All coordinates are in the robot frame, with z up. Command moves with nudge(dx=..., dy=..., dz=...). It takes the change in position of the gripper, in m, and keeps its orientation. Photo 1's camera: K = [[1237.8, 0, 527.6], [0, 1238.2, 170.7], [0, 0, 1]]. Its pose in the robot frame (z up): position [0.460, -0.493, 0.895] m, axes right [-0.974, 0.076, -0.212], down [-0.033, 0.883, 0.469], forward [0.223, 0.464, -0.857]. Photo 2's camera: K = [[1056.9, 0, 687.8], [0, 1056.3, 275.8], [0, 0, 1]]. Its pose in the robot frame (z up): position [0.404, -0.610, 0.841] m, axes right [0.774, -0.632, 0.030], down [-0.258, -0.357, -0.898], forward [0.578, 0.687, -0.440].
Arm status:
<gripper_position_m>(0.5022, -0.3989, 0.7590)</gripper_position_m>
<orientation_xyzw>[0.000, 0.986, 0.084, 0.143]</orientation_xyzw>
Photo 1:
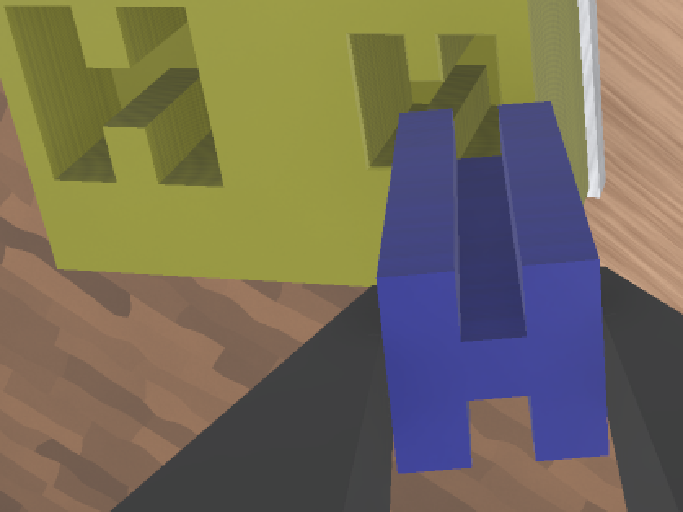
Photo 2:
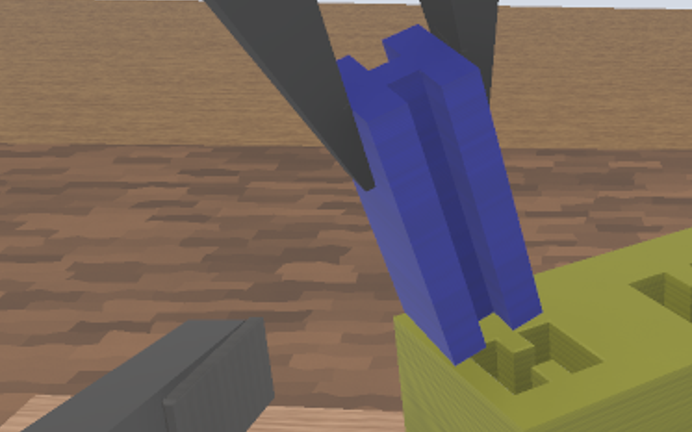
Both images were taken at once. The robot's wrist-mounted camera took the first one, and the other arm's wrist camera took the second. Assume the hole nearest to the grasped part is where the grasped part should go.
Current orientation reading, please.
[0.000, 0.986, 0.084, 0.143]
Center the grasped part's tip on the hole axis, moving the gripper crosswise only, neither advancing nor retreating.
nudge(dx=0.0127, dy=-0.0076, dz=0.0000)
